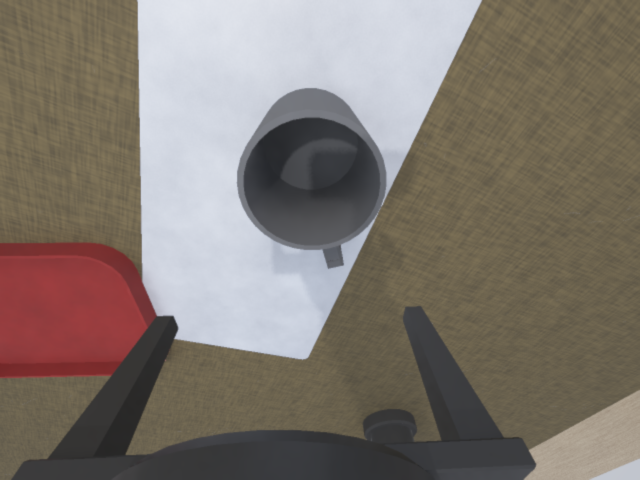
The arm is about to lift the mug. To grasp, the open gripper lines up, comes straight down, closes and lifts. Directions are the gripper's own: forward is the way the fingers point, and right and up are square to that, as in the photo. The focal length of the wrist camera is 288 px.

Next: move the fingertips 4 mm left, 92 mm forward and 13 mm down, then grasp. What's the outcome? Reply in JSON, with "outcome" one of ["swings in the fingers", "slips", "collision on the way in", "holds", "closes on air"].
{"outcome": "holds"}
